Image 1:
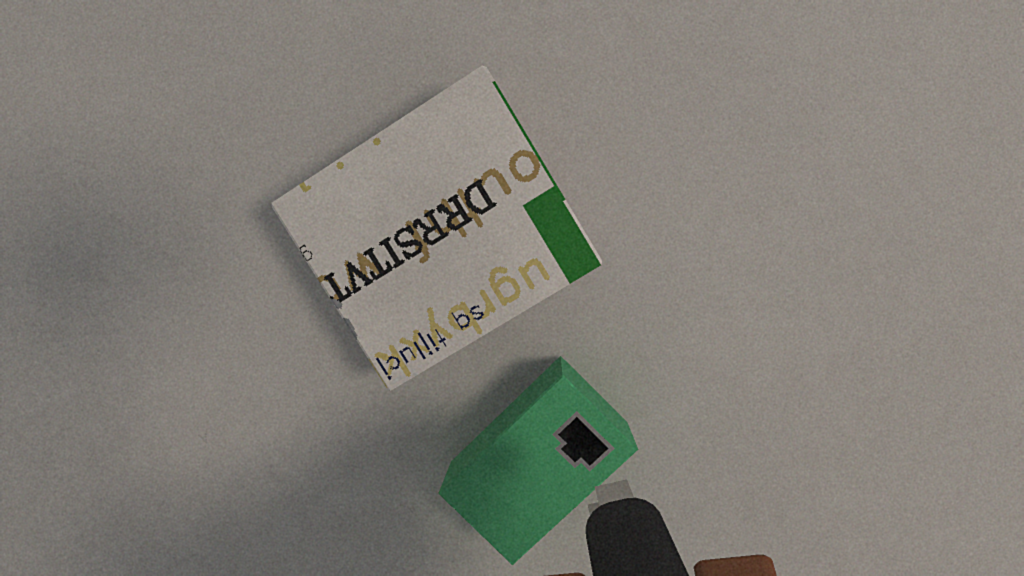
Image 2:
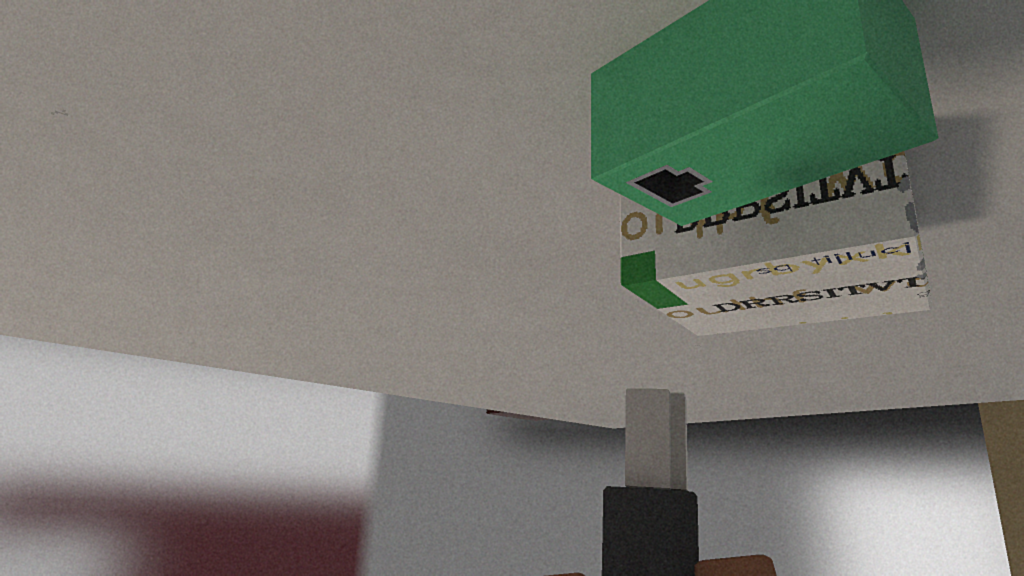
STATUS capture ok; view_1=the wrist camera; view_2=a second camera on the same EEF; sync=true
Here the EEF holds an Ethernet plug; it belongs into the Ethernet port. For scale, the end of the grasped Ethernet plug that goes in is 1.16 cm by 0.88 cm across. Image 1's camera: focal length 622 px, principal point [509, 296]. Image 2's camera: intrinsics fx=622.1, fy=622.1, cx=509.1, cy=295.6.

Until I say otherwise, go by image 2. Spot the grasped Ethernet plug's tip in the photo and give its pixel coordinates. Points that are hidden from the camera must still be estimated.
[650, 394]
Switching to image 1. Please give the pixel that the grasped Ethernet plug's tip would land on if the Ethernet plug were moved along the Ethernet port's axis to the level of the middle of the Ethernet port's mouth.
[600, 442]
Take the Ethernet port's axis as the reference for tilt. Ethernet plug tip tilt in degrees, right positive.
-2
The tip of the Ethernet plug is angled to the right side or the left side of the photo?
It is angled to the left side.
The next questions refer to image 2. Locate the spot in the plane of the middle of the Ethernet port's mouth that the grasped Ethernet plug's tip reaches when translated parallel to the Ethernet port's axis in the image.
[644, 186]
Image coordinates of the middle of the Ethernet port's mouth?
[669, 187]
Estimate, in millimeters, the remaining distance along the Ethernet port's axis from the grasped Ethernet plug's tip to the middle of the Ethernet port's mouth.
38.2 mm
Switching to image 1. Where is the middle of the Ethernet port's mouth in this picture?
[583, 441]
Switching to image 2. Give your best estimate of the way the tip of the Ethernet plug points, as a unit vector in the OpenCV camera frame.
[0.06, -0.95, 0.29]
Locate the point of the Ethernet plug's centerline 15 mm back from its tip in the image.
[651, 489]
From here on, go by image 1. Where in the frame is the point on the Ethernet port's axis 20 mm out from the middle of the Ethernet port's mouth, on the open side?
[588, 471]
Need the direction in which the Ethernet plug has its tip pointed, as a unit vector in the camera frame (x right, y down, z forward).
[0.03, -0.10, 0.99]
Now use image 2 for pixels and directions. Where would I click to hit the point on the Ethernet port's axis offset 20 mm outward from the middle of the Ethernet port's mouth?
[673, 290]
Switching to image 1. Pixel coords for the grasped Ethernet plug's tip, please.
[617, 509]
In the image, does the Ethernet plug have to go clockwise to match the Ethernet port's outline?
No.
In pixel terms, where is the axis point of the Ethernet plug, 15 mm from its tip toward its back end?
[628, 547]
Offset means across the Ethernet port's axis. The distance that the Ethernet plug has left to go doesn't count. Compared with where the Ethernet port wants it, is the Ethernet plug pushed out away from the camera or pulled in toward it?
Pushed out
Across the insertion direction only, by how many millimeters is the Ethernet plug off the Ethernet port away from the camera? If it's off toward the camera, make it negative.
+1.2 mm
